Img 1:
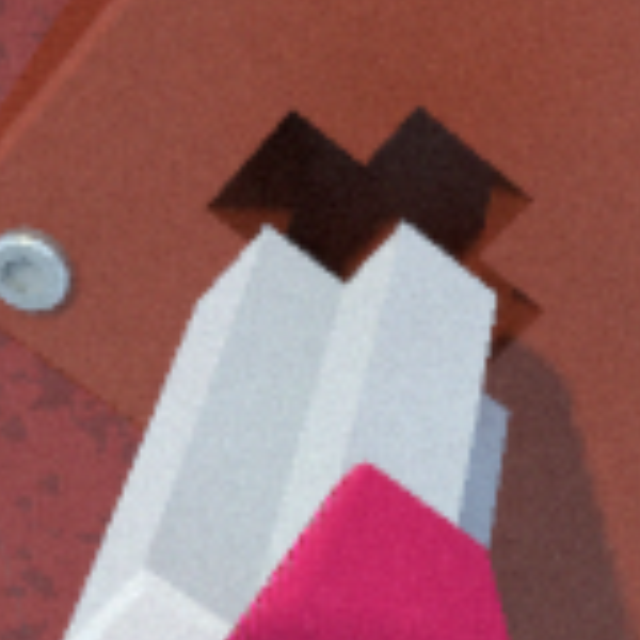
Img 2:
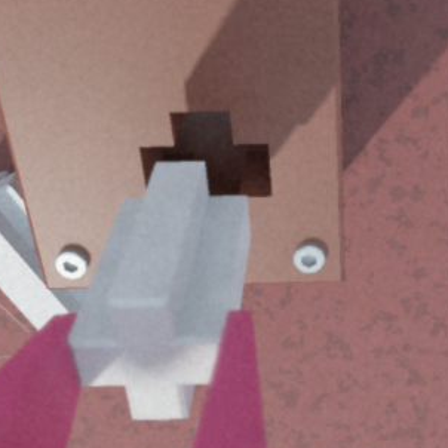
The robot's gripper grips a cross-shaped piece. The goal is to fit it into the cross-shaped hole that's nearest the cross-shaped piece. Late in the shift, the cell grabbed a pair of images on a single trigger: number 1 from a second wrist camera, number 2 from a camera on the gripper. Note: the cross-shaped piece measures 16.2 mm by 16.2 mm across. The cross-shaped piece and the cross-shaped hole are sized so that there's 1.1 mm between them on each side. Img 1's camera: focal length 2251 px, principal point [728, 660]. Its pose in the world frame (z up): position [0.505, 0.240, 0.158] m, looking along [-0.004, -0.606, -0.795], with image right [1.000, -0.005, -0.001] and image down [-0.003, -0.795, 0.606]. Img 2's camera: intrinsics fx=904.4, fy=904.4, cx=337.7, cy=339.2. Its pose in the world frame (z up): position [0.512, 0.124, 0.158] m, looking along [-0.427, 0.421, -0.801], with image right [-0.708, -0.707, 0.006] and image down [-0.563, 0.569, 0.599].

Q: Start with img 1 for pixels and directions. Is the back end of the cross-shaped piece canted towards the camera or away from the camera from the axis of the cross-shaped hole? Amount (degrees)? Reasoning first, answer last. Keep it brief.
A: Leading end at [357, 353]
10 mm back along its center line: [331, 451]
If it were straight, that would be at [330, 452]
The difference has a component of 1.0 px towards the camera
At about 16.65 px/mm, that's 1.0 / 16.65 = 0.1 mm
Its back end leans asin(0.1 / 10) = 1° that way, so its leading end points away from the camera
=> Towards, 1 deg
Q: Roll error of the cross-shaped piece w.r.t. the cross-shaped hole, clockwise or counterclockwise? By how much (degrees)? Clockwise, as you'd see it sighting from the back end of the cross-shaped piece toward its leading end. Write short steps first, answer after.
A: Across its leading end, its midline runs from [242, 266] to [465, 435]
Matched to the cross-shaped hole, that would run from [242, 266] to [465, 435]
So it's rolled about 0°
=> 0 deg
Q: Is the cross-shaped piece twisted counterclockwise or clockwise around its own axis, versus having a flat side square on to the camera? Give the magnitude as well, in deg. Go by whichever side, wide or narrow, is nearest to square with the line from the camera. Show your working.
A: Across its leading end, its midline runs from [242, 266] to [465, 435]
Square to the camera, that would run from [218, 313] to [492, 392]
So it's rolled about 25° clockwise
=> Clockwise, 25 deg
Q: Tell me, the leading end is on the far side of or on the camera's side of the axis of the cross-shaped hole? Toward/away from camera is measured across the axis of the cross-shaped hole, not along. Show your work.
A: Img 1: leading end at [357, 353], cross-shaped hole at [376, 260]
Img 2: leading end at [188, 215], cross-shaped hole at [206, 172]
Let g be the gap along the axis, d the offset away from img 1's camera, and s the offset to the right in img 1
s ≈ 0.3 mm
In img 1 it looks 5.1 mm out along the axis: 0.48 g + 0.88 d = 5.1
In img 2 it looks 6.2 mm out along the axis: 0.46 g - 0.61 d - 0.65 s = 6.2
Solving: g = 12.5 mm, d = -1.0 mm
=> Camera's side
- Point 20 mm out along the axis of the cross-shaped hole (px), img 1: [327, 441]
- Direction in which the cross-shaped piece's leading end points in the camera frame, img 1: [0.00, -0.60, 0.80]
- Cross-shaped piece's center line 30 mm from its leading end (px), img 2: [151, 353]
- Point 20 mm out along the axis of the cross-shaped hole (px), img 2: [189, 243]
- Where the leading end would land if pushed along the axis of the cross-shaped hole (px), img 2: [199, 173]
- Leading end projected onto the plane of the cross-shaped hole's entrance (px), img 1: [385, 246]
